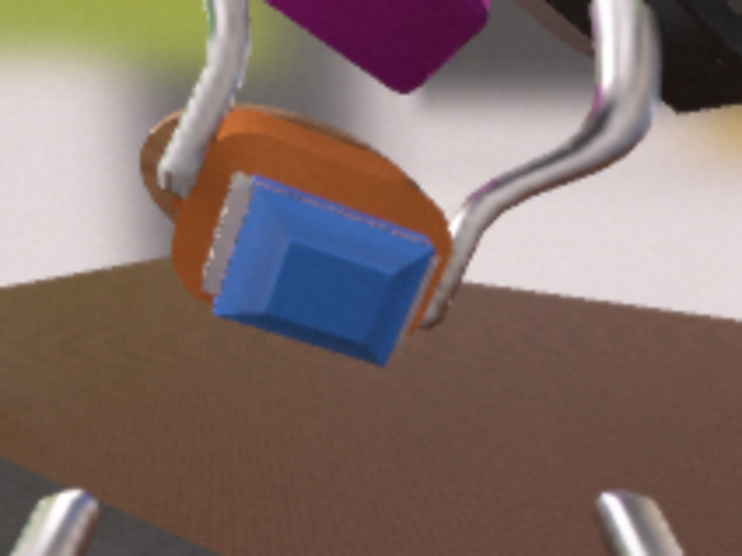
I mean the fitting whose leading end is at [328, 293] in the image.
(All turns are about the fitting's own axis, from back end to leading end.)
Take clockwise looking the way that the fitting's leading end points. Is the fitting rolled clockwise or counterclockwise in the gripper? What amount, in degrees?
Clockwise, 12°
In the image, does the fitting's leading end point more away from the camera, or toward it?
Toward
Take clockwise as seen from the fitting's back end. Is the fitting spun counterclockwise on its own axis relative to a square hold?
No
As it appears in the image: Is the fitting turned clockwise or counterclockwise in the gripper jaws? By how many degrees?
Counterclockwise, 12°
